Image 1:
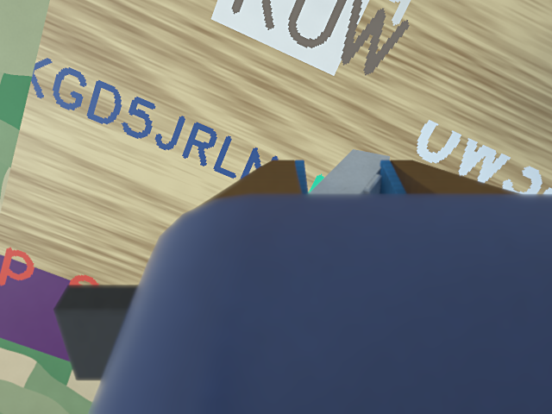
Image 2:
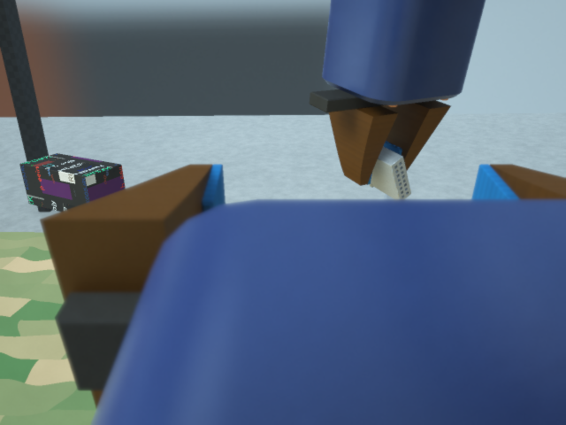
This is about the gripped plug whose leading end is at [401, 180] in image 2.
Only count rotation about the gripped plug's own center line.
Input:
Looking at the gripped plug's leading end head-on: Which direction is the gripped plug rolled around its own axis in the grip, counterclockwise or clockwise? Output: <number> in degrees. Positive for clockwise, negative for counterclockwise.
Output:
-28.2
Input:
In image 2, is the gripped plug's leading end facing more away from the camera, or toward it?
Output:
toward
